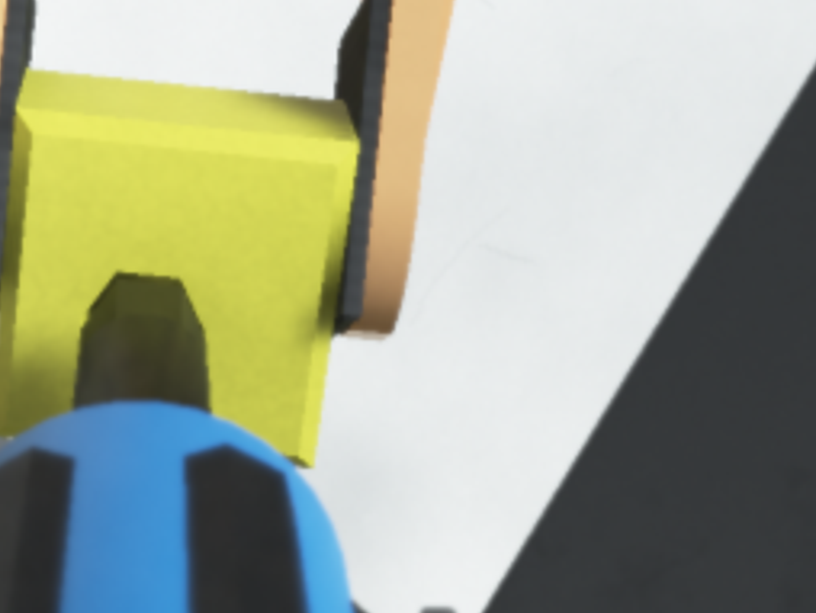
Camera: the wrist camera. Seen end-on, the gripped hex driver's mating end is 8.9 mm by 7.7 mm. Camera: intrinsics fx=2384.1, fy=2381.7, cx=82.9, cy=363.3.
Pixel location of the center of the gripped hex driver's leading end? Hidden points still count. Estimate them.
(143, 332)

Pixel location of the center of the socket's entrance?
(142, 327)

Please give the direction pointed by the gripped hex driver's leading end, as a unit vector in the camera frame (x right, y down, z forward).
[0.03, -0.31, 0.95]

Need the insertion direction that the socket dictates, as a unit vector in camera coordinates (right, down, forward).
[0.03, -0.31, 0.95]

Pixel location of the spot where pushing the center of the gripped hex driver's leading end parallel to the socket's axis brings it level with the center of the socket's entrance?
(144, 309)

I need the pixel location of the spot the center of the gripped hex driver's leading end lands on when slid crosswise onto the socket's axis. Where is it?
(141, 350)

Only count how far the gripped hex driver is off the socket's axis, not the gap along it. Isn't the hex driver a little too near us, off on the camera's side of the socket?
Yes

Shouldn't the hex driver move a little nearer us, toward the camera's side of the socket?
No

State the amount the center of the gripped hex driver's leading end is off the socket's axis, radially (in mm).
1.4 mm
